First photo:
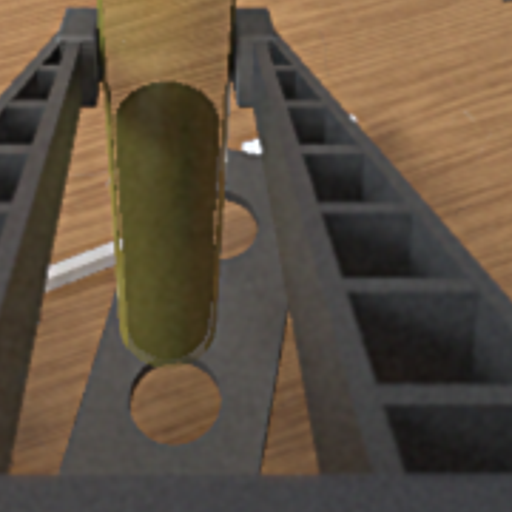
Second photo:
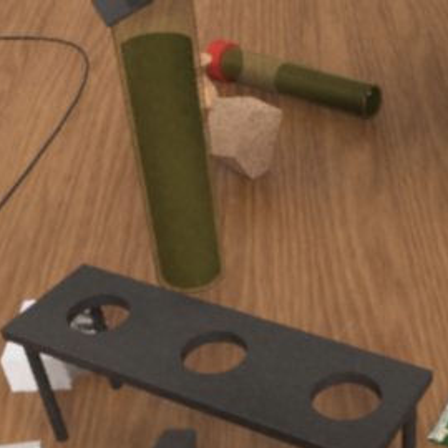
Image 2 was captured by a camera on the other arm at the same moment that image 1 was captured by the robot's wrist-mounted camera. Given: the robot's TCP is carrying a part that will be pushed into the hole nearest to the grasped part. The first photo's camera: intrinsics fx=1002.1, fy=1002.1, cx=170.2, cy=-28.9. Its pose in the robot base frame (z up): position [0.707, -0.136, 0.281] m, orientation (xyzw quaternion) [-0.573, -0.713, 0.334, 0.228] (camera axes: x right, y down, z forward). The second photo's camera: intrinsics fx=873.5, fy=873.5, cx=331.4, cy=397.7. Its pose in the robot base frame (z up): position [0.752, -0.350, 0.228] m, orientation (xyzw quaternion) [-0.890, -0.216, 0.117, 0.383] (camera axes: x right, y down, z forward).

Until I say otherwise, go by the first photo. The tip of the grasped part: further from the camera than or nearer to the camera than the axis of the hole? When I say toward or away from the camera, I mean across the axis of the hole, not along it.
further
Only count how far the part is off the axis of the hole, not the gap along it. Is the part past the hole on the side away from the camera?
Yes
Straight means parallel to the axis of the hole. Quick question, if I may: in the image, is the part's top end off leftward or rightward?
It is off 3° rightward.
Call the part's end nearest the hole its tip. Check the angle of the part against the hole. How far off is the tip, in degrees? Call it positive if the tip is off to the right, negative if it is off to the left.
-3°
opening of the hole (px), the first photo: (175, 397)
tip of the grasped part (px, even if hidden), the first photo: (168, 323)
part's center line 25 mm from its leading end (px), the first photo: (167, 262)
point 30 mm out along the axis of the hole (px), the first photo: (167, 336)
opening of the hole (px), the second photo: (214, 351)
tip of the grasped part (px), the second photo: (192, 276)
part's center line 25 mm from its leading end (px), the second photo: (180, 203)
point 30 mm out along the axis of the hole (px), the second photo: (201, 277)
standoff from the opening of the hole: 30 mm
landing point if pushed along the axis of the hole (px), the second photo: (205, 350)
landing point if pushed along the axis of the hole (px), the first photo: (175, 385)
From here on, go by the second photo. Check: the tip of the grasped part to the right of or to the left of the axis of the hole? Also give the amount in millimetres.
3 mm left
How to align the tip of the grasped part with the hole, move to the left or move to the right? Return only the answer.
right
